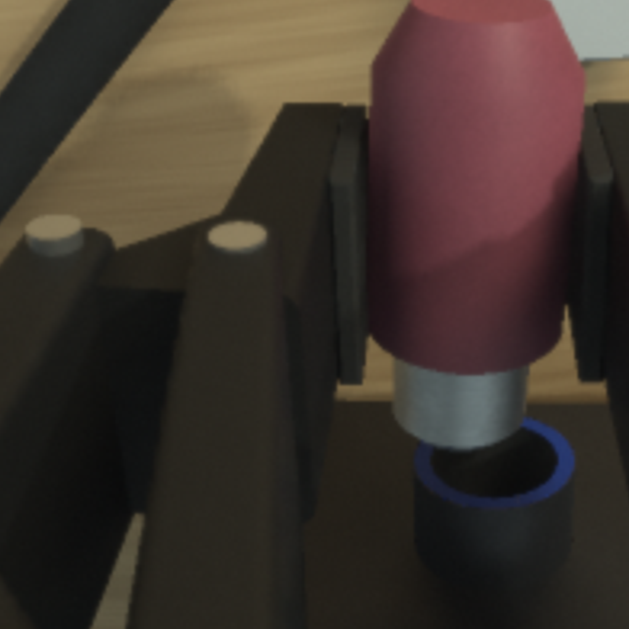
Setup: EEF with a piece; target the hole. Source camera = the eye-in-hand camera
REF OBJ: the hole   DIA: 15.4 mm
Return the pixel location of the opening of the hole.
(494, 459)
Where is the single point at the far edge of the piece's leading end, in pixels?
(458, 398)
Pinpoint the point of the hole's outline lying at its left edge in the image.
(430, 458)
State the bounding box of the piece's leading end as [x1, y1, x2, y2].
[412, 398, 503, 450]
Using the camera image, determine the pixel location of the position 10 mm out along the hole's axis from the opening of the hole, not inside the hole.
(495, 393)
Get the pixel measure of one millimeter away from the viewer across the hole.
4.9
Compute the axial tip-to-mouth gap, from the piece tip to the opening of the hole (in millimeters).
9.8 mm
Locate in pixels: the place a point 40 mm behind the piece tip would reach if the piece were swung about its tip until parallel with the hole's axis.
(456, 97)
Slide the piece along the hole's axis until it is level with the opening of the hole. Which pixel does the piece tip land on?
(458, 488)
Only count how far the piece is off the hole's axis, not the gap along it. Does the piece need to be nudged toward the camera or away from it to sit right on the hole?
Away from it
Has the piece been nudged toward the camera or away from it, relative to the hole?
Toward it
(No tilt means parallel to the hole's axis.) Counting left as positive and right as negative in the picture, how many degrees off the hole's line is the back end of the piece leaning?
-3°
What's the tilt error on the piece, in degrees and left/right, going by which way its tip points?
3° left
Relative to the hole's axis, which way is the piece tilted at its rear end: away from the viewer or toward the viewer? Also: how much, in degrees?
0 degrees
